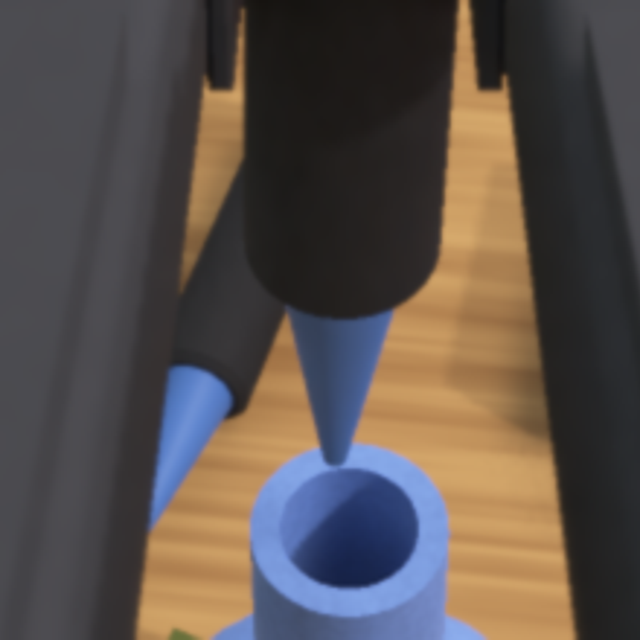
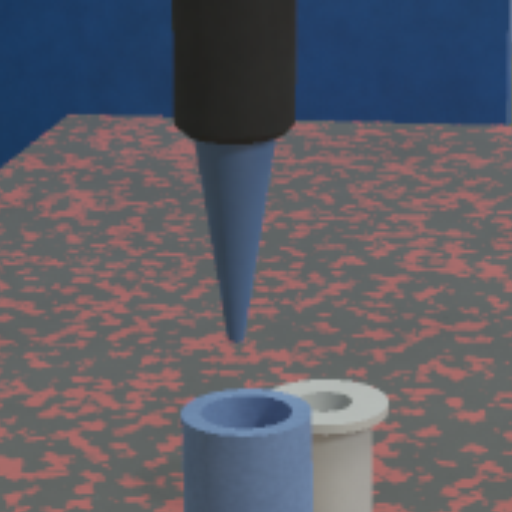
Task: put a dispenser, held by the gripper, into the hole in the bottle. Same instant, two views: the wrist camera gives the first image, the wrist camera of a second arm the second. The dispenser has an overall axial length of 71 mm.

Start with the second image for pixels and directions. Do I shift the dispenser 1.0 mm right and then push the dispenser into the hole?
Yes. It's already straight, so go ahead.
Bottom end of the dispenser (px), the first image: (334, 455)
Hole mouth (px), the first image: (349, 527)
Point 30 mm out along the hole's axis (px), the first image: (350, 267)
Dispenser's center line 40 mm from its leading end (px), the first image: (347, 88)
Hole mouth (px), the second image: (246, 411)
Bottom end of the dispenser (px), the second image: (235, 339)
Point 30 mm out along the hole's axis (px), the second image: (240, 153)
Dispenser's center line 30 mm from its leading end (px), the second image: (234, 77)
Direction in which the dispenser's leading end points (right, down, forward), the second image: [0.01, 0.93, 0.36]
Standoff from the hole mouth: 8.5 mm
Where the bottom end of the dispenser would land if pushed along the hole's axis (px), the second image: (237, 410)
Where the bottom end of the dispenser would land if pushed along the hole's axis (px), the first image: (335, 524)
